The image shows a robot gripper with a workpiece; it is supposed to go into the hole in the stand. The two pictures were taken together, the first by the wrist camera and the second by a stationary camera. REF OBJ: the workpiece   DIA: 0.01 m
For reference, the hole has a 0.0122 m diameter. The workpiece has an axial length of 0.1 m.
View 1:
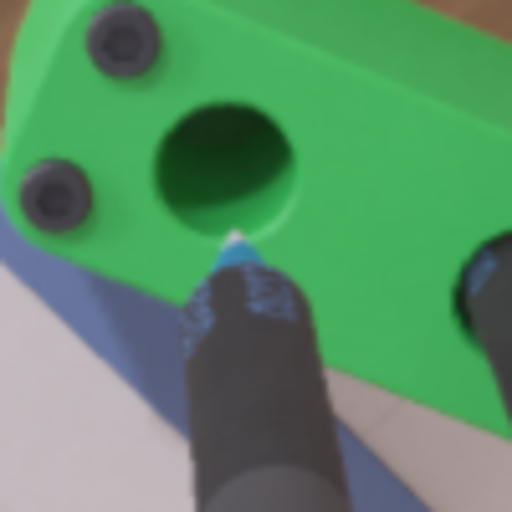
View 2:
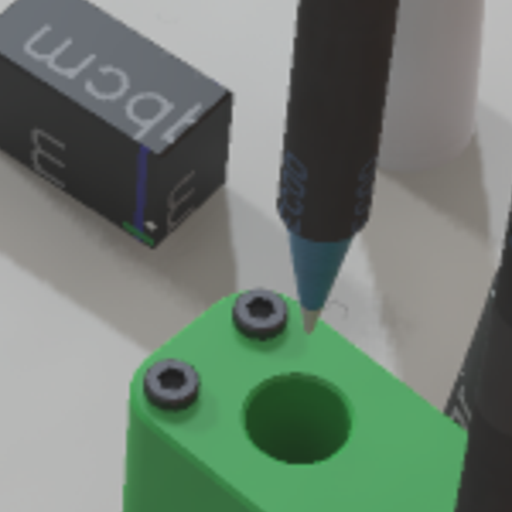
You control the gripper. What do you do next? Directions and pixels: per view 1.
It's lined up and straight, so guide it straight in.
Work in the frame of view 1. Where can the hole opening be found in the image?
(227, 173)
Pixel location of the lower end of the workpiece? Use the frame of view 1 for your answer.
(235, 238)
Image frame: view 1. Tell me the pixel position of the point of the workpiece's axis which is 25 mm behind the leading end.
(249, 342)
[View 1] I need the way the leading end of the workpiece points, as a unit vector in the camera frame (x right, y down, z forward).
[0.00, -0.43, 0.90]
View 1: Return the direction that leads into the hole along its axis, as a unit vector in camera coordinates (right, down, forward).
[0.00, -0.43, 0.91]
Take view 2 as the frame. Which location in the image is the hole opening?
(298, 418)
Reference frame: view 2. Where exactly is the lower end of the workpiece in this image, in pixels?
(308, 330)
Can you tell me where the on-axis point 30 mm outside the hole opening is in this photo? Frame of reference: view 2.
(318, 253)
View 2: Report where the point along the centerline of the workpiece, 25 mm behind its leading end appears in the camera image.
(326, 184)
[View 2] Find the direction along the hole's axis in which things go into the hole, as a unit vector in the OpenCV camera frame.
[-0.03, 0.59, 0.81]
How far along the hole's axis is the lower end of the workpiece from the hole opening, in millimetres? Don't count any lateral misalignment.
17.0 mm
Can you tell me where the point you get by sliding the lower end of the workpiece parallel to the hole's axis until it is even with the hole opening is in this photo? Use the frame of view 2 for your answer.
(297, 421)
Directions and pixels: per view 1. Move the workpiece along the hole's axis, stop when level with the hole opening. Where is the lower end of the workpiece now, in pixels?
(227, 178)
